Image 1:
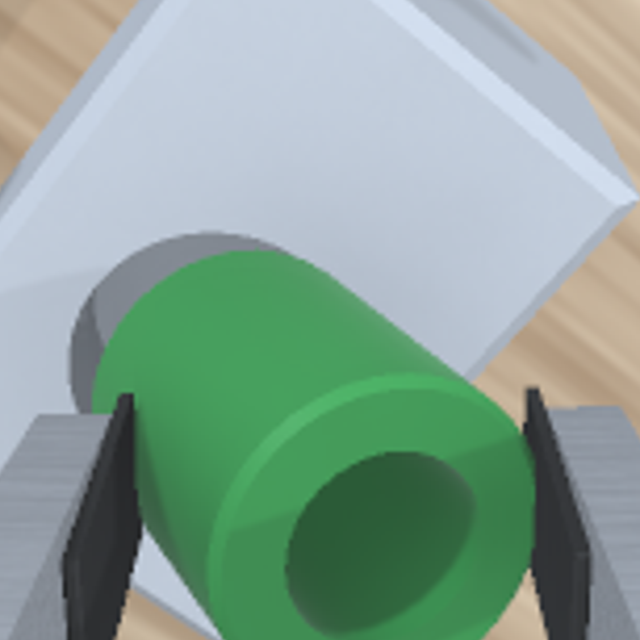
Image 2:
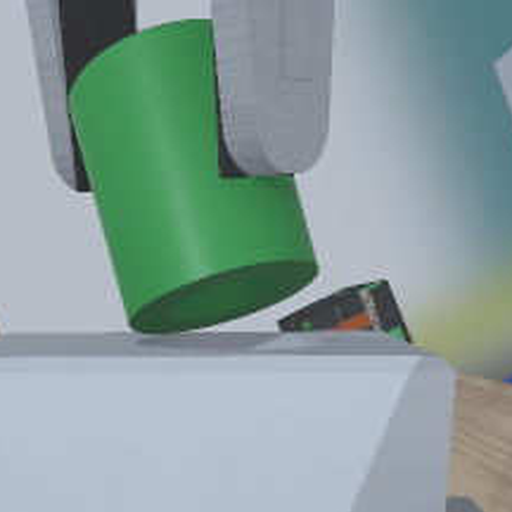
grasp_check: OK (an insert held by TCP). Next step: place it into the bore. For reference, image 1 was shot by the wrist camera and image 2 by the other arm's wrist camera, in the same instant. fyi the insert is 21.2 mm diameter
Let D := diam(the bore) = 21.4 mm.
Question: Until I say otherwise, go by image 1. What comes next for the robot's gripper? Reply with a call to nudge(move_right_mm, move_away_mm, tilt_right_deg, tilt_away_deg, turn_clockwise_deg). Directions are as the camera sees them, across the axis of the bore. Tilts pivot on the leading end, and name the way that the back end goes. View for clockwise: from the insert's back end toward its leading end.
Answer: nudge(-1.8, 0.4, -22, 5, 0)
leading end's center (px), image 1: (239, 397)
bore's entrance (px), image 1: (216, 374)
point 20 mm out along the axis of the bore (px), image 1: (197, 503)
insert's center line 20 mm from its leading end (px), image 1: (351, 515)
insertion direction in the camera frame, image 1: [-0.01, -0.47, 0.88]
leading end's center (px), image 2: (223, 299)
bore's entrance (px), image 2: (235, 340)
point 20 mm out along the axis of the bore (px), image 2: (236, 139)
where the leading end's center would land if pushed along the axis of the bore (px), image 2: (223, 339)
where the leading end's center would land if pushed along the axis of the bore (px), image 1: (241, 373)
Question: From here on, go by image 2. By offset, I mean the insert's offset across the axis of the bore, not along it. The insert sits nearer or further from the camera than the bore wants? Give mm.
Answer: Further, 1 mm.
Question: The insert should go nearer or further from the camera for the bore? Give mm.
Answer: Nearer, 1 mm.
